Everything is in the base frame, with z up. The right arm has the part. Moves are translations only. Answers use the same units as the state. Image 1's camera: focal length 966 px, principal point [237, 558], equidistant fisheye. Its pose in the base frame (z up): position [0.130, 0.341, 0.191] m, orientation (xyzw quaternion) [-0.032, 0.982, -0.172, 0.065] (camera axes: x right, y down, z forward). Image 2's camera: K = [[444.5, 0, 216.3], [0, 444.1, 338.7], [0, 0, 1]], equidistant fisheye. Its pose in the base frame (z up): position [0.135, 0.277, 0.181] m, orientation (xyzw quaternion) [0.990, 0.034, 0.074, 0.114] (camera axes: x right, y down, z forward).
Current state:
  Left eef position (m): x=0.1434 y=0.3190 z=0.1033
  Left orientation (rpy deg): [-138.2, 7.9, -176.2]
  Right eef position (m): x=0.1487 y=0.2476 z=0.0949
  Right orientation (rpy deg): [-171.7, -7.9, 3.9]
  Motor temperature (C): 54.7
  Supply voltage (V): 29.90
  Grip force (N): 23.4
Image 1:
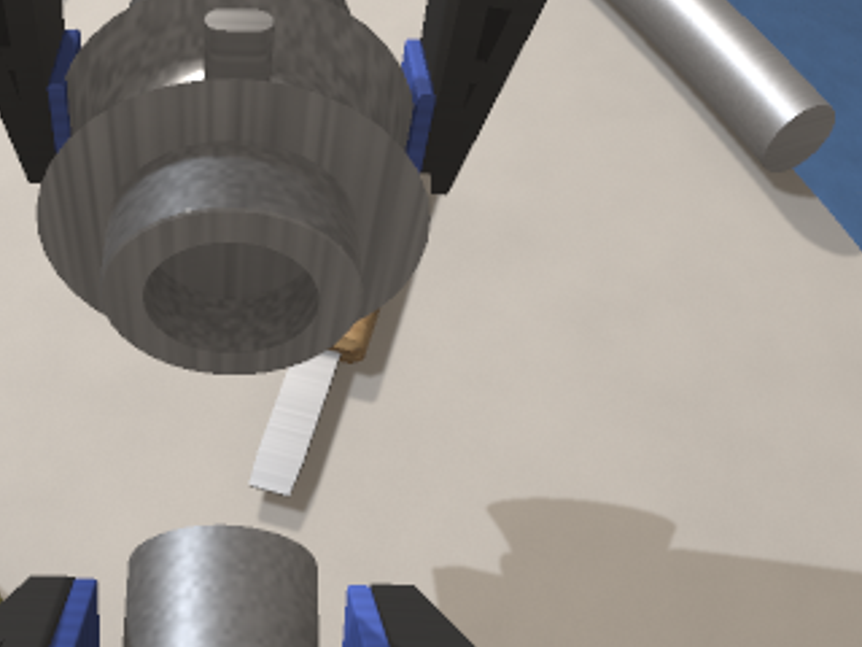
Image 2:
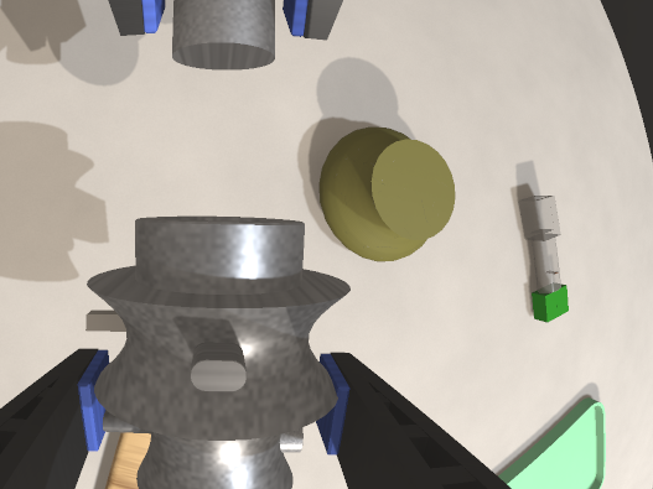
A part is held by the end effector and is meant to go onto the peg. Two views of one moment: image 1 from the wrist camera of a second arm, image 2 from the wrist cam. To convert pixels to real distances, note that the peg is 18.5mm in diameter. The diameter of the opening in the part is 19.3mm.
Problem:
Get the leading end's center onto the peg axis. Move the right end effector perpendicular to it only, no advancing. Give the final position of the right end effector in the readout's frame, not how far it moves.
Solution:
x=0.1495 y=0.2482 z=0.0898
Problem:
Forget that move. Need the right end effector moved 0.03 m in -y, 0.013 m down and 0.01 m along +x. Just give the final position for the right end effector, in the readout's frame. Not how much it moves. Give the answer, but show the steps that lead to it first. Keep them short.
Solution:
Now at x=0.1487 y=0.2476 z=0.0949
Move by x=0.0100 y=-0.0300 z=-0.0130
x: 0.1487 + 0.0100 = 0.1587
y: 0.2476 - 0.0300 = 0.2176
z: 0.0949 - 0.0130 = 0.0819
Answer: x=0.1587 y=0.2176 z=0.0819
